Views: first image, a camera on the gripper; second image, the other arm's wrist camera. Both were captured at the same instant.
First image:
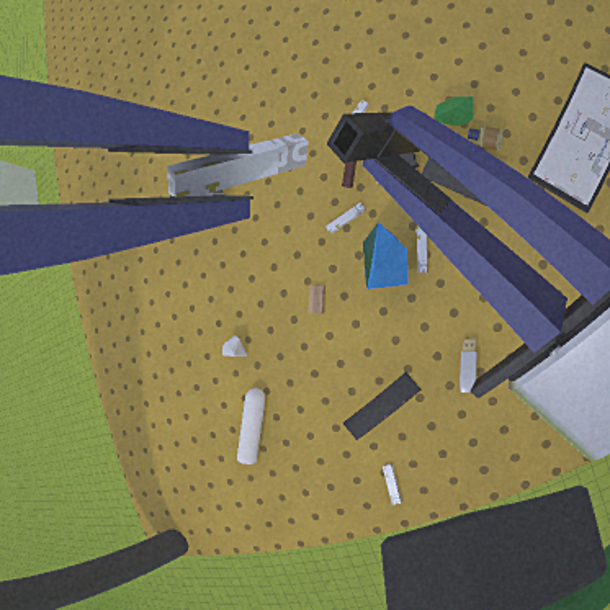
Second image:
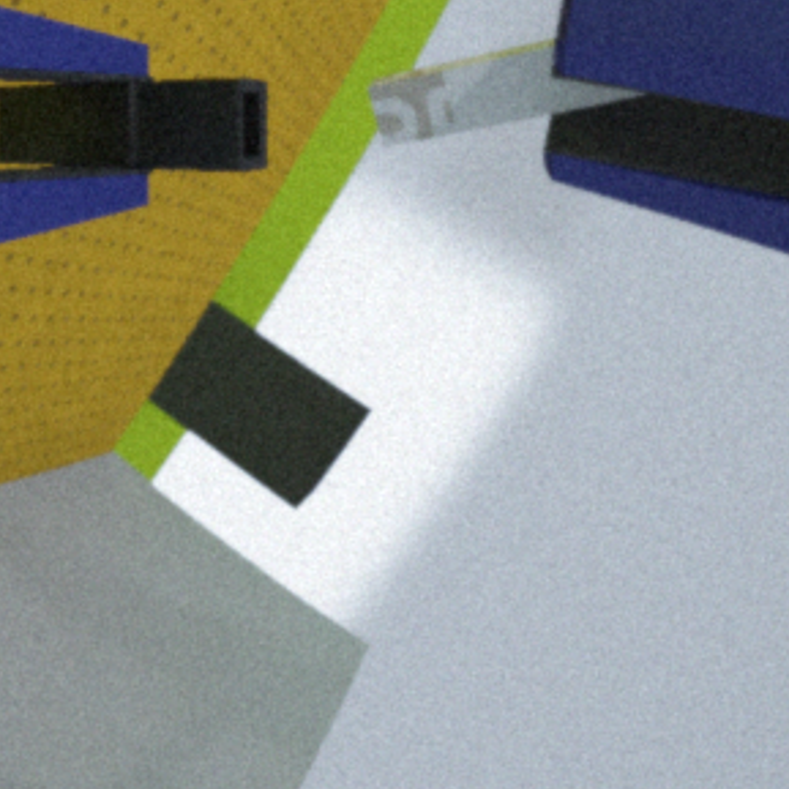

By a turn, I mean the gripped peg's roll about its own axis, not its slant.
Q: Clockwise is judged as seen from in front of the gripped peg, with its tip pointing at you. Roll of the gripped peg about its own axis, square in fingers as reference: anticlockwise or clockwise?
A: anticlockwise
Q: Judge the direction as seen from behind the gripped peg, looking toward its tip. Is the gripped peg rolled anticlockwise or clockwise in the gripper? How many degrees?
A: clockwise, 28.6°
